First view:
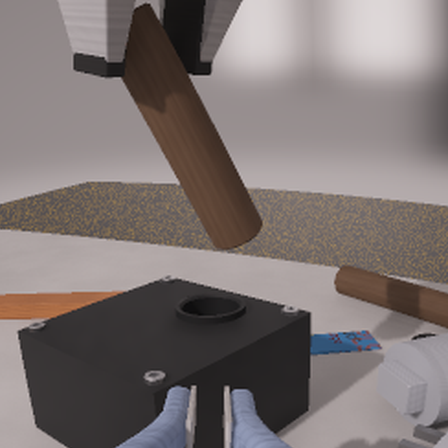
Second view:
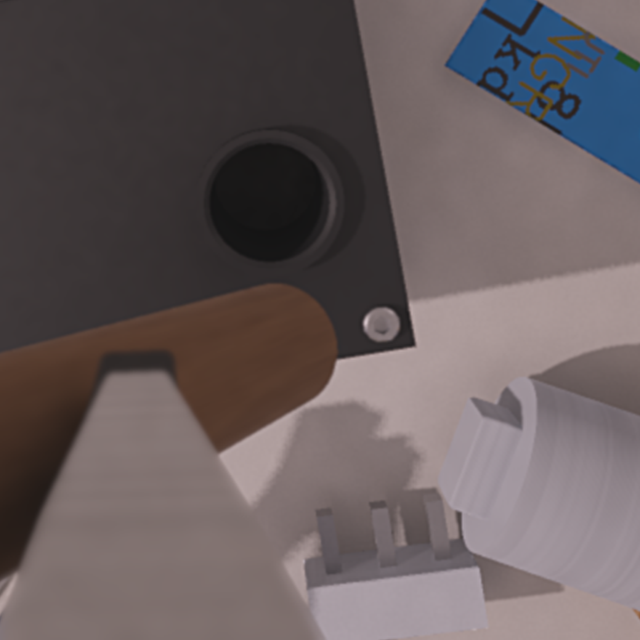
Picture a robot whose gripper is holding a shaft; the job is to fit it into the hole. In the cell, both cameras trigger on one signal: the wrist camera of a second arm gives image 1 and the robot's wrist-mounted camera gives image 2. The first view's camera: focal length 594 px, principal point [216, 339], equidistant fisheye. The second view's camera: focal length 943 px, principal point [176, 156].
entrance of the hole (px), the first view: [210, 304]
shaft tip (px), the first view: [239, 235]
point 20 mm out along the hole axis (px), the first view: [208, 252]
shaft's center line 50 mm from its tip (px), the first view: [169, 103]
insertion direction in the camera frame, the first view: [0.04, 0.92, 0.40]
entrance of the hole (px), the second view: [269, 203]
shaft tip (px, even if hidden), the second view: [281, 344]
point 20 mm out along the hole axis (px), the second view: [272, 221]
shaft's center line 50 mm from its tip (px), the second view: [85, 424]
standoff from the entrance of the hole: 28.8 mm
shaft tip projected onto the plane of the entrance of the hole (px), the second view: [275, 297]
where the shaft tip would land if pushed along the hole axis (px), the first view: [241, 315]
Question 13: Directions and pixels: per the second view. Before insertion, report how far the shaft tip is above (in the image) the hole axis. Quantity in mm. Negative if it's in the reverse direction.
-16.9
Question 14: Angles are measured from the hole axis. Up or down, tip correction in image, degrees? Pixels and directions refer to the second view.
Up 5°
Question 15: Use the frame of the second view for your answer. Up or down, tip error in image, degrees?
Down 5°
